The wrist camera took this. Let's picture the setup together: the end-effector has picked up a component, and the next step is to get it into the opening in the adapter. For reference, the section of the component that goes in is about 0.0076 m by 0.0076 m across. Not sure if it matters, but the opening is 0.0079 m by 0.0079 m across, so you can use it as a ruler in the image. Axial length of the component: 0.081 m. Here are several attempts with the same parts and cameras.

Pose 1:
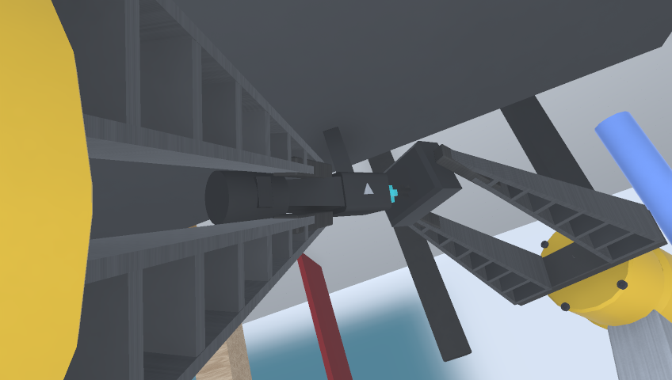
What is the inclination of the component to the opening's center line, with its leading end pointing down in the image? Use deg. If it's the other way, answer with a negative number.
0
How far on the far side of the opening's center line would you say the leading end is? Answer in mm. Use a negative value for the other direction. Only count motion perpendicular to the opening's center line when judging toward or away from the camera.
-1.3
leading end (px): (391, 194)
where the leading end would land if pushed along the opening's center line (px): (406, 193)
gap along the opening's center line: 9.9 mm

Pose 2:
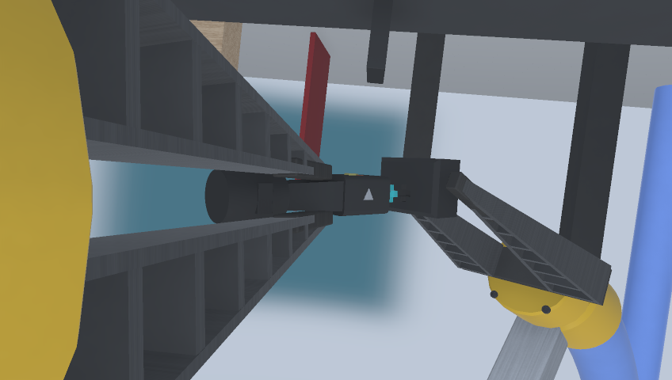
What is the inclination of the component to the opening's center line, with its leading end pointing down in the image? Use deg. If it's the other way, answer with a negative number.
0
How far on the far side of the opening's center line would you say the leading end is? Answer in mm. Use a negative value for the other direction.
0.0
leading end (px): (391, 193)
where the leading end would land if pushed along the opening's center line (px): (403, 193)
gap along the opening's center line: 8.1 mm

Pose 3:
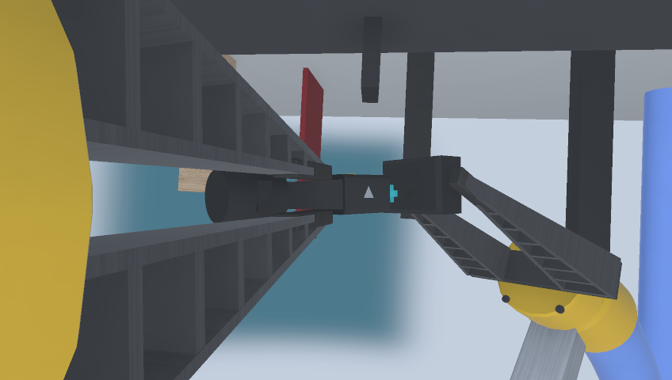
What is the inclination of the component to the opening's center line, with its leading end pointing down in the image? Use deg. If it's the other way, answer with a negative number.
0
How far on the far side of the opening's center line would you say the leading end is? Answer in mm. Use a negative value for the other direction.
0.0
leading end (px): (391, 193)
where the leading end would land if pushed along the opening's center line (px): (407, 193)
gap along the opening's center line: 10.4 mm

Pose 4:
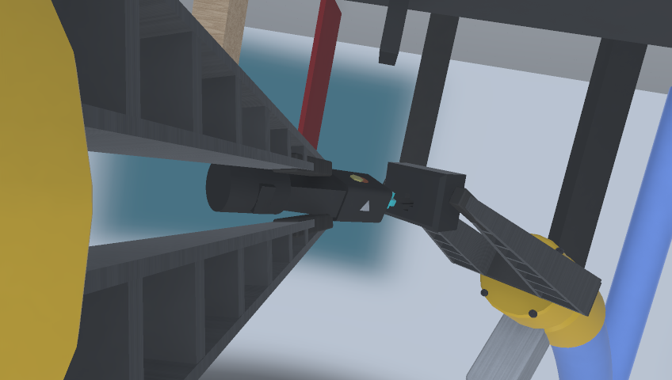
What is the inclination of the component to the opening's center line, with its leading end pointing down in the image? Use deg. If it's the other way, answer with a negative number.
5
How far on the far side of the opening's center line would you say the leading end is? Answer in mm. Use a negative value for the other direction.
0.6
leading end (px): (389, 199)
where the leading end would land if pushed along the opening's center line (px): (405, 198)
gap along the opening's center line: 10.4 mm

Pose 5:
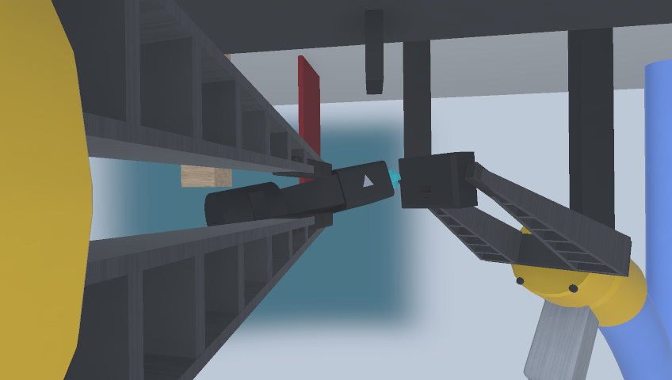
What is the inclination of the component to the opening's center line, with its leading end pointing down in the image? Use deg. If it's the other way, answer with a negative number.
-6
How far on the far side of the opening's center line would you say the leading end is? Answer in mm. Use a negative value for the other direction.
-3.6
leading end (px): (394, 178)
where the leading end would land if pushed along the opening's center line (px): (429, 175)
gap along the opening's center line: 23.4 mm

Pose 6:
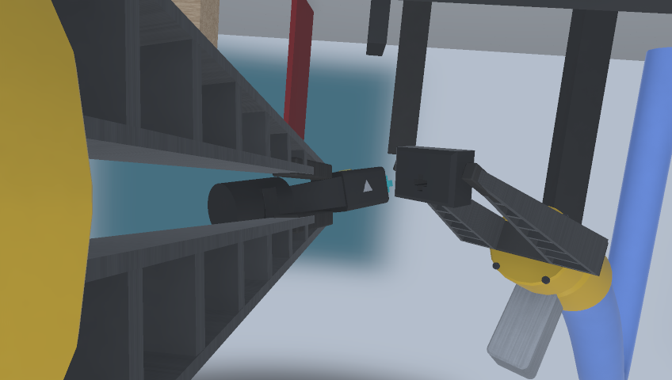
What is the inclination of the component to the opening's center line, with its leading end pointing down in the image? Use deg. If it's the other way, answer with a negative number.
-2
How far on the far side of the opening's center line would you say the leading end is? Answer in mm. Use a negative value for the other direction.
2.8
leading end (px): (386, 183)
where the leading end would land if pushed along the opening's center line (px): (415, 180)
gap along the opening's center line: 20.5 mm

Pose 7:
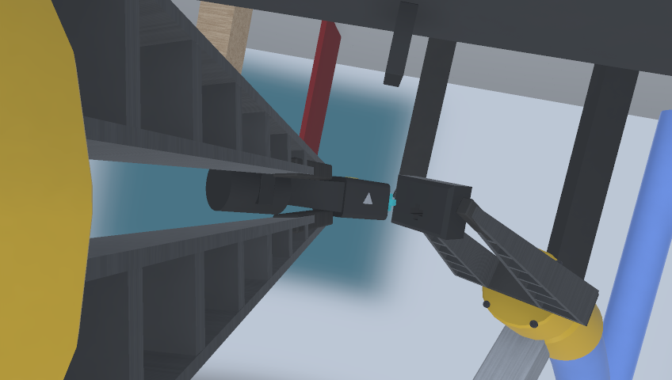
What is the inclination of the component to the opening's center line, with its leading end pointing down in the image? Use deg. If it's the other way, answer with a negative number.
3
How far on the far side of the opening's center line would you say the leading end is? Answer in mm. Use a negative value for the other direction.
-4.8
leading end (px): (389, 202)
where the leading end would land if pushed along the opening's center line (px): (424, 202)
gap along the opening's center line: 24.1 mm

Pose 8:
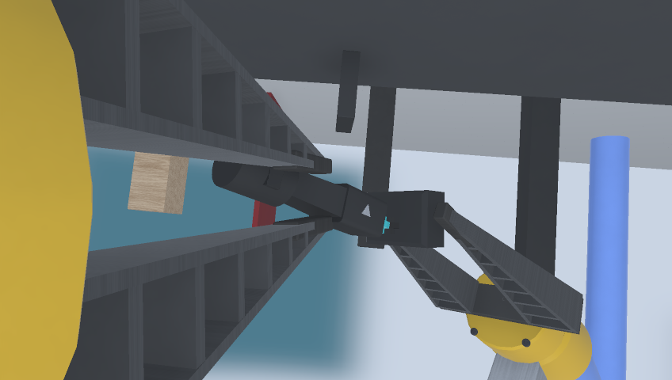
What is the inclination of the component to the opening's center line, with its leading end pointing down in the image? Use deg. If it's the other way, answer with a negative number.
14
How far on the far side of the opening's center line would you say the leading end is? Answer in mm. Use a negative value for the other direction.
-2.3
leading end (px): (382, 225)
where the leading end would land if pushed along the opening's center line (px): (396, 225)
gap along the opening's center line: 9.8 mm
